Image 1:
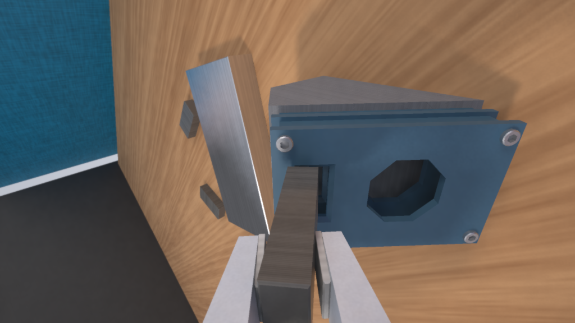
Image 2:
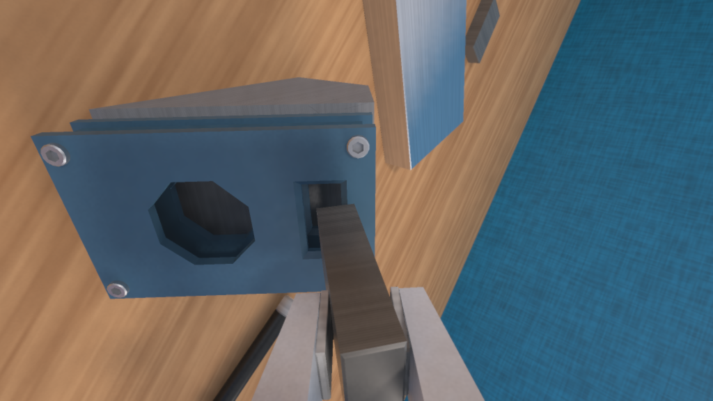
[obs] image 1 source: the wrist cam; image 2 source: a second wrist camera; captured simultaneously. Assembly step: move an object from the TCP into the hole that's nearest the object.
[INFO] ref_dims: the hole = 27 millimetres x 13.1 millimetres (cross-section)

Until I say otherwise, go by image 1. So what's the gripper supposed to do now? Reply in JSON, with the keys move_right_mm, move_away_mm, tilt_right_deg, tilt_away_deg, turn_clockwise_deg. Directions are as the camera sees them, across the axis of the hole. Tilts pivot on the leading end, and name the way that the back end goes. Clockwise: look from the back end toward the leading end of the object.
{"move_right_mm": 4.3, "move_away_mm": 5.0, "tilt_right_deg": 9, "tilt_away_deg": 1, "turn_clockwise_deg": 1}
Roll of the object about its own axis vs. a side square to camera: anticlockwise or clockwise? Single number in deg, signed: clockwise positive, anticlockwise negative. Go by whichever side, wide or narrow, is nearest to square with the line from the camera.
-7
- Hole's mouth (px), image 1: (313,195)
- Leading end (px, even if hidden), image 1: (303,193)
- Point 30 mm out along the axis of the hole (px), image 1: (323,246)
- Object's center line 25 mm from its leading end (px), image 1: (297,235)
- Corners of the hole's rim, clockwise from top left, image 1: (299,169), (330,168), (327,219), (299,220)
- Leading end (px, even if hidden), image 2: (337,238)
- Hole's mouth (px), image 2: (323,222)
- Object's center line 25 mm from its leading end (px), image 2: (350,290)
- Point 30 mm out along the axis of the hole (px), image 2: (315,282)
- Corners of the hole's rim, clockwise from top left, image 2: (299,187), (340,185), (343,253), (307,254)
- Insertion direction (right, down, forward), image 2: [-0.03, -0.47, 0.88]
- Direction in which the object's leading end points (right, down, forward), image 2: [-0.19, -0.46, 0.87]
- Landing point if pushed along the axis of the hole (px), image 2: (338,232)
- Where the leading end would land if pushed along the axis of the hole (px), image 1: (302,187)
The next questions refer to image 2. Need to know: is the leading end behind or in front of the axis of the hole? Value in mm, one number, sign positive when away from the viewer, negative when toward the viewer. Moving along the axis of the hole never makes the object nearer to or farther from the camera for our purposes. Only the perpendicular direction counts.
3.7
